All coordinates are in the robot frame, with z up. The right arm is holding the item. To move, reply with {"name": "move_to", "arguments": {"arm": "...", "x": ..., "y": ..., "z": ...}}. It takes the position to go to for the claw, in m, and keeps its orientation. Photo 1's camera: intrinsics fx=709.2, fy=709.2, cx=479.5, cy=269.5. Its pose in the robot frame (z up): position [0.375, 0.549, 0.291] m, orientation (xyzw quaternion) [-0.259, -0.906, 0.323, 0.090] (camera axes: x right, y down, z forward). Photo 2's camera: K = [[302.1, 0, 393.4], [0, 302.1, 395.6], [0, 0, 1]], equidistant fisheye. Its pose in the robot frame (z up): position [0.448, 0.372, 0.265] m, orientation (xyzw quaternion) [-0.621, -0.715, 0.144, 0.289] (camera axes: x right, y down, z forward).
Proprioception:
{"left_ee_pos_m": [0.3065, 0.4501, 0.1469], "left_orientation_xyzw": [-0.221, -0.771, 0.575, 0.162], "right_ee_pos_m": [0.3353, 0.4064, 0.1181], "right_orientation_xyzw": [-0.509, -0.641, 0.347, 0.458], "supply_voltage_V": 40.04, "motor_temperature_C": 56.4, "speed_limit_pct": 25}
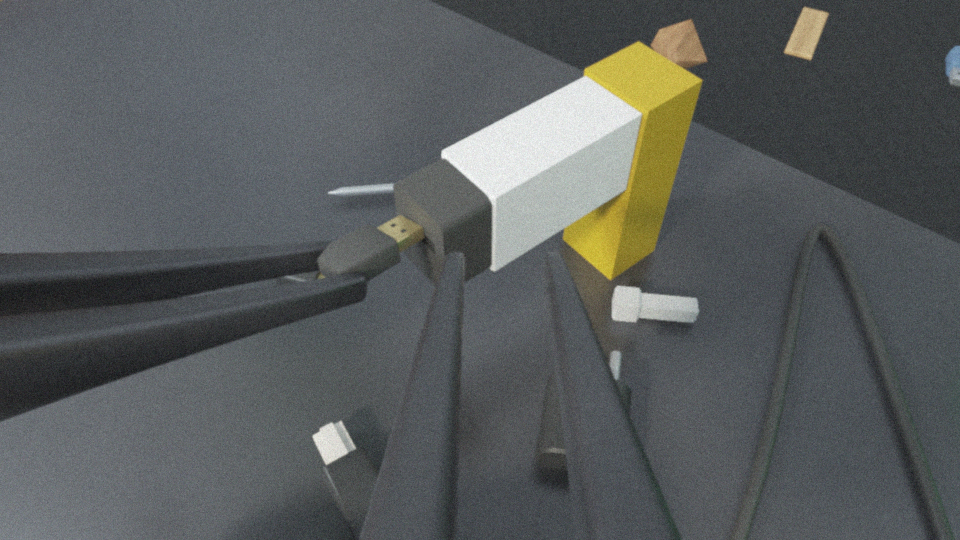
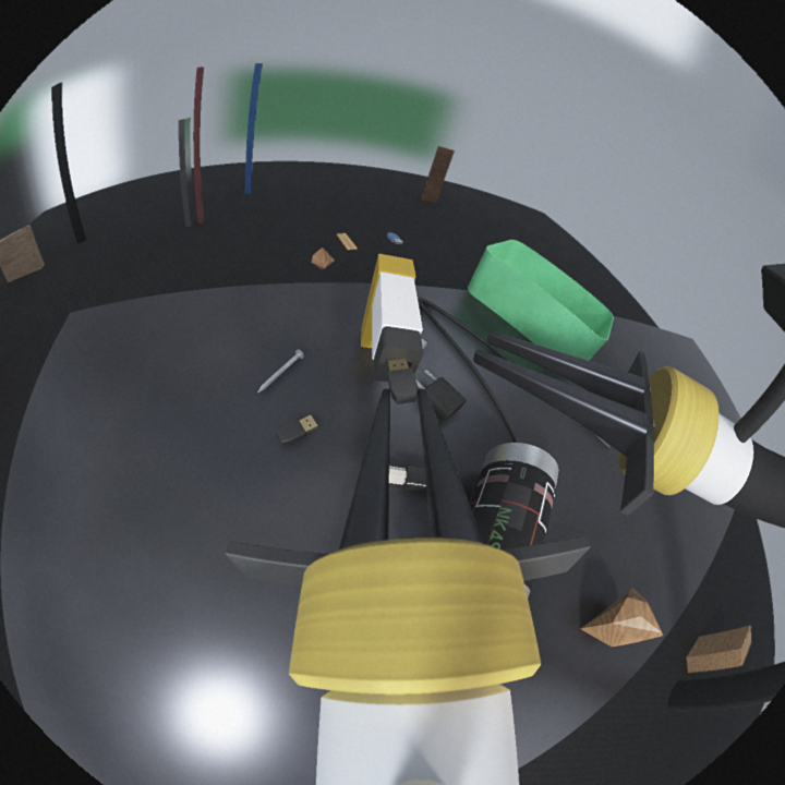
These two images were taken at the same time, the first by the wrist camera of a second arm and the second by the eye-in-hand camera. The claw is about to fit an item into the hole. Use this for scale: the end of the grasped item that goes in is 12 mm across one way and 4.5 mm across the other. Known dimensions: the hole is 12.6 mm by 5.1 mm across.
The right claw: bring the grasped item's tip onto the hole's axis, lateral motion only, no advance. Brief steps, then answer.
Now at [0.3353, 0.4064, 0.1181]
Move by [-0.0005, 0.0047, -0.0026]
x: 0.3353 - 0.0005 = 0.3348
y: 0.4064 + 0.0047 = 0.4111
z: 0.1181 - 0.0026 = 0.1155
Answer: {"name": "move_to", "arguments": {"arm": "right", "x": 0.3348, "y": 0.4111, "z": 0.1155}}
